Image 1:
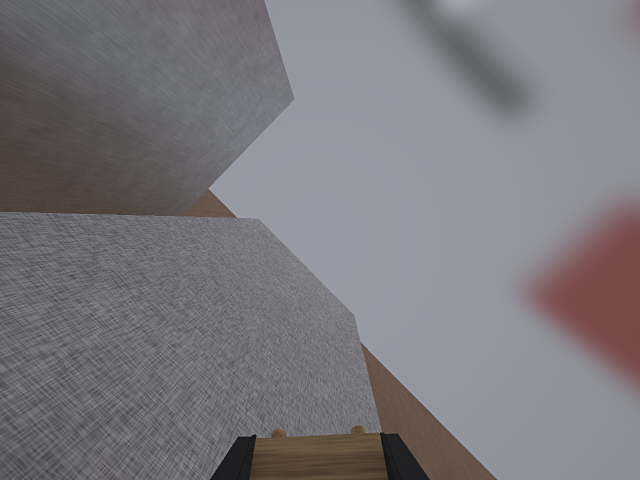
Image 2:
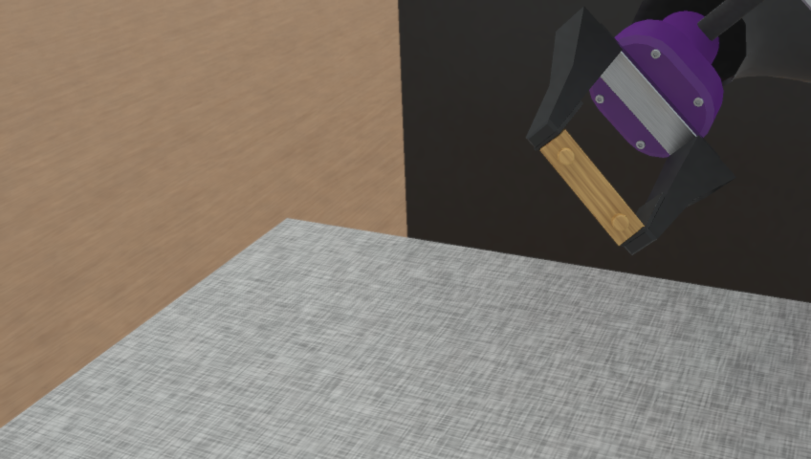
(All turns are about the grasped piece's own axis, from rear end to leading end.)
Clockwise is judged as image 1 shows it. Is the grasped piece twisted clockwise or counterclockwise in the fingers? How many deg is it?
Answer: 3° counterclockwise
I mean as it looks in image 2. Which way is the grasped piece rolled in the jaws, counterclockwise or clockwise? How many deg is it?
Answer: 3° clockwise
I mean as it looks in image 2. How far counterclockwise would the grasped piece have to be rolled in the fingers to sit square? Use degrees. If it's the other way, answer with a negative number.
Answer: 3
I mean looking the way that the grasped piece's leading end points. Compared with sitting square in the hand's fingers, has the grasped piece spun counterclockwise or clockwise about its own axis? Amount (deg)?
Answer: 3° counterclockwise
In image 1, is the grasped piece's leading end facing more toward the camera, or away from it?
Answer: Away
